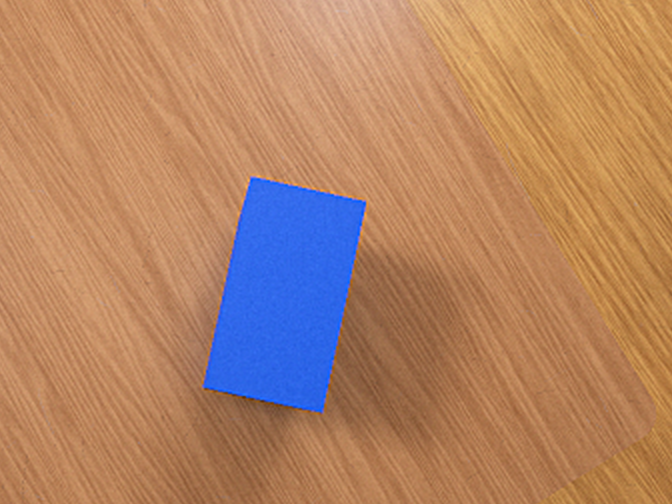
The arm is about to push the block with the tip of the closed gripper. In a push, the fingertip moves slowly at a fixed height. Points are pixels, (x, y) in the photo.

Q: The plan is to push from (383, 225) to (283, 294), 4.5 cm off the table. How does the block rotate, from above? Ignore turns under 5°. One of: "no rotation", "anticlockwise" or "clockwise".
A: anticlockwise
